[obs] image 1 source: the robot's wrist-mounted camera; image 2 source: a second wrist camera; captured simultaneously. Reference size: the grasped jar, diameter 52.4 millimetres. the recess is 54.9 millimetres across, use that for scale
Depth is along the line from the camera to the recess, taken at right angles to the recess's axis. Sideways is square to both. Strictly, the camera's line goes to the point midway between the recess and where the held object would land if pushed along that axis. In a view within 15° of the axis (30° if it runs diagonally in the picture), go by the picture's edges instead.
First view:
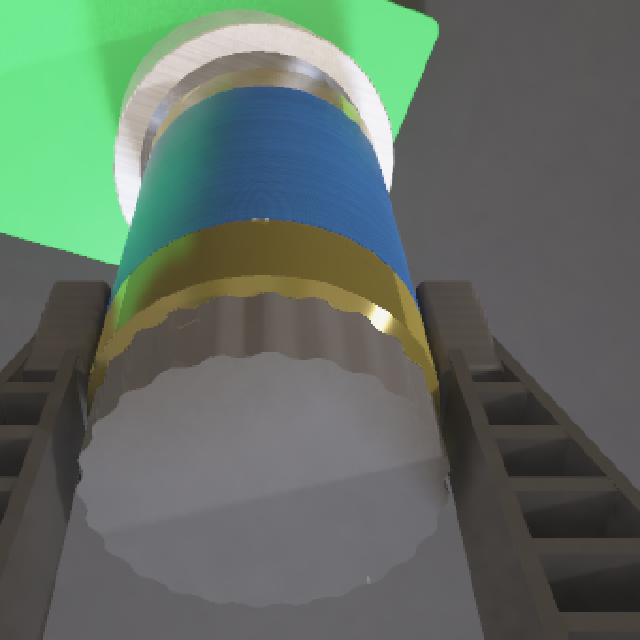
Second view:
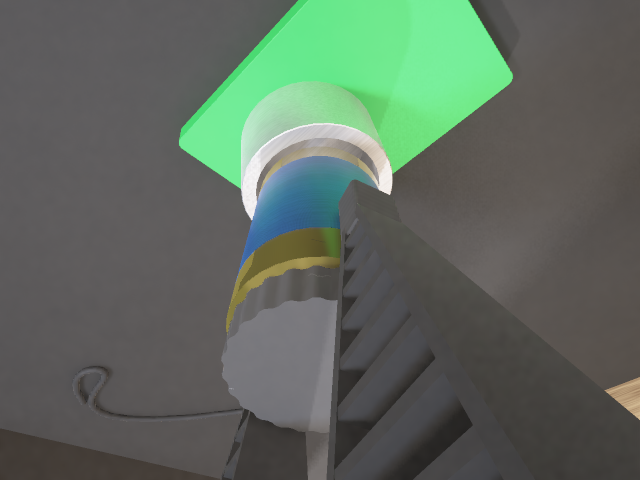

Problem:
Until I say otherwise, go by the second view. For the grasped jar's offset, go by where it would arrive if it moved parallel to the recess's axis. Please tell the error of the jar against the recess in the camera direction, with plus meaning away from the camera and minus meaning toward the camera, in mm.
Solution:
+1 mm

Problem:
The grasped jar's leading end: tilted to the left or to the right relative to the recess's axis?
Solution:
Right

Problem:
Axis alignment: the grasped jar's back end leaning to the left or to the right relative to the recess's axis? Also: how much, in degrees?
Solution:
5.4° left

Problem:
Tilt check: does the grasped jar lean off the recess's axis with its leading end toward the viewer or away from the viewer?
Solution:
Away

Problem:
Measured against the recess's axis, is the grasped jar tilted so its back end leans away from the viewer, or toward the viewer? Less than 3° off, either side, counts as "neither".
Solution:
Toward
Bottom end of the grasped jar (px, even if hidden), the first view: (263, 173)
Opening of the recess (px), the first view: (256, 168)
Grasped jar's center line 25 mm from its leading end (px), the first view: (263, 230)
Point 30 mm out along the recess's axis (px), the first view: (274, 206)
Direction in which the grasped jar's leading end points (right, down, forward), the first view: [0.00, -0.54, 0.84]
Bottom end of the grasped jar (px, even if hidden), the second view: (320, 202)
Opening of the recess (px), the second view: (318, 192)
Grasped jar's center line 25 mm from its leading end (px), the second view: (320, 232)
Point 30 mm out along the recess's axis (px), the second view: (328, 239)
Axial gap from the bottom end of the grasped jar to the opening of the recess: 0.006 m
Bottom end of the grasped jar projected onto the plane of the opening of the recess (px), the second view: (318, 194)
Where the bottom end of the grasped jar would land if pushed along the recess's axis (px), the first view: (260, 167)

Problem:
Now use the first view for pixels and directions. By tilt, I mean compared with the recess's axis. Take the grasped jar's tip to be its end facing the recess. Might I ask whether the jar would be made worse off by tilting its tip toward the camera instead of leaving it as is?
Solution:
Yes

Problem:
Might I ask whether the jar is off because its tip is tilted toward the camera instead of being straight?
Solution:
Yes
